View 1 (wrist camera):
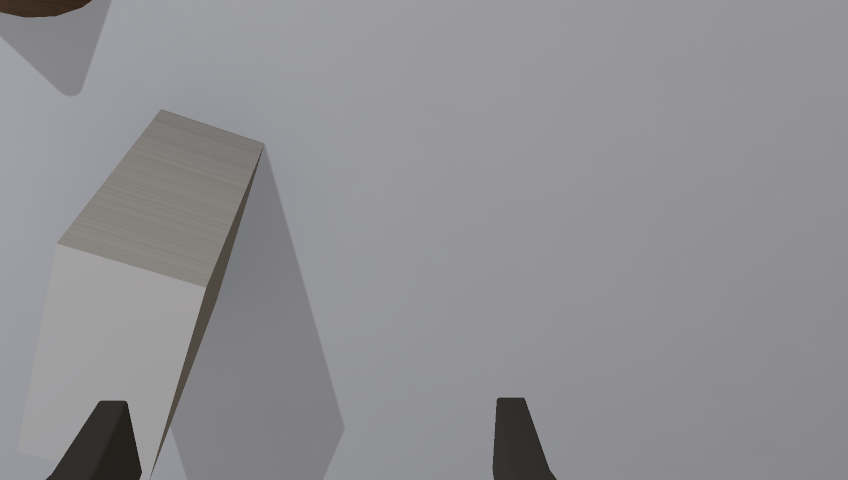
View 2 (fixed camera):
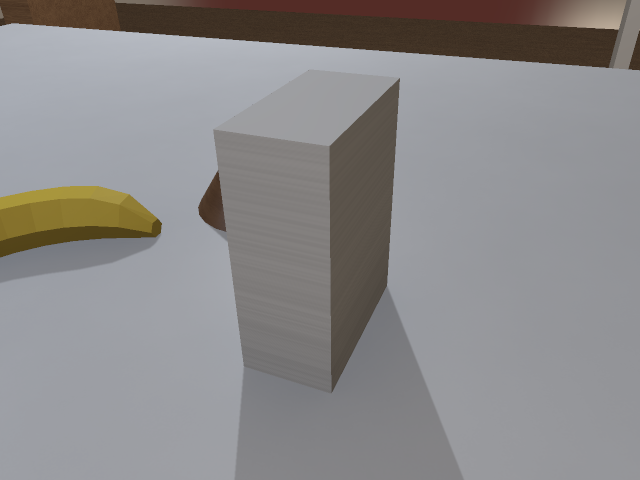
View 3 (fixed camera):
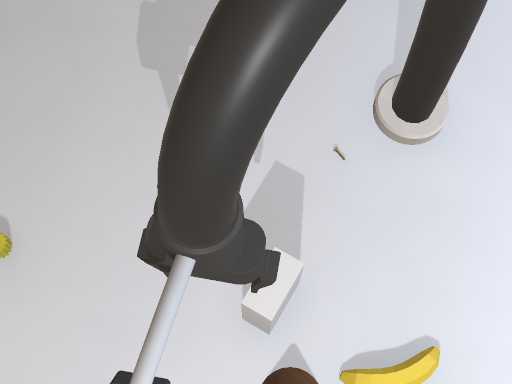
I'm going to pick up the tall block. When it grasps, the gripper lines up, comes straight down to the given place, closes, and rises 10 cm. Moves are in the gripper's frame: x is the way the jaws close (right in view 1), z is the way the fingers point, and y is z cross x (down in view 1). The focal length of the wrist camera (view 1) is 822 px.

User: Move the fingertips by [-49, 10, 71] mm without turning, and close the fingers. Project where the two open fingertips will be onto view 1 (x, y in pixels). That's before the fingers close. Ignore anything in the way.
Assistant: [40, 296] and [300, 294]

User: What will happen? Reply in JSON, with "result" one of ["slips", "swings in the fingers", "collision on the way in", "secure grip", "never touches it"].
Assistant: {"result": "secure grip"}

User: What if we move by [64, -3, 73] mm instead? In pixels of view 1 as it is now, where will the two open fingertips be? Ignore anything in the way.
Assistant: [435, 251] and [695, 250]

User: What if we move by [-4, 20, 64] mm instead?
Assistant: [198, 337] and [457, 335]

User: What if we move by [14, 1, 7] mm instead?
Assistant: [211, 418] and [556, 415]
